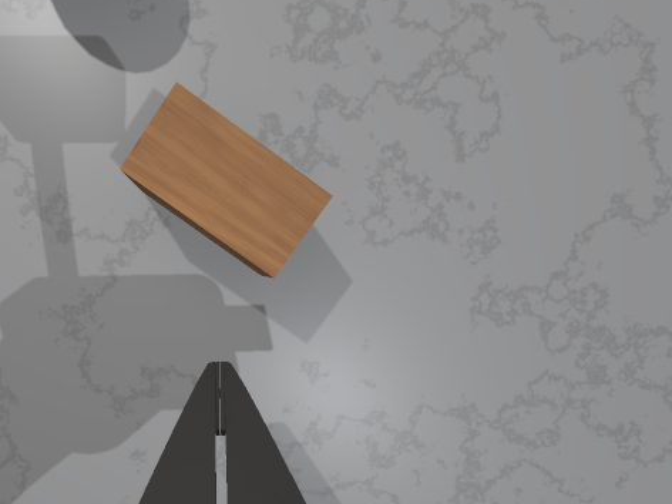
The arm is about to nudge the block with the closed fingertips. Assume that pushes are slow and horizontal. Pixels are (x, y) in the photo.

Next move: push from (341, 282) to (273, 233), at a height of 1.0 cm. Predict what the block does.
It slides along with almost no turn.
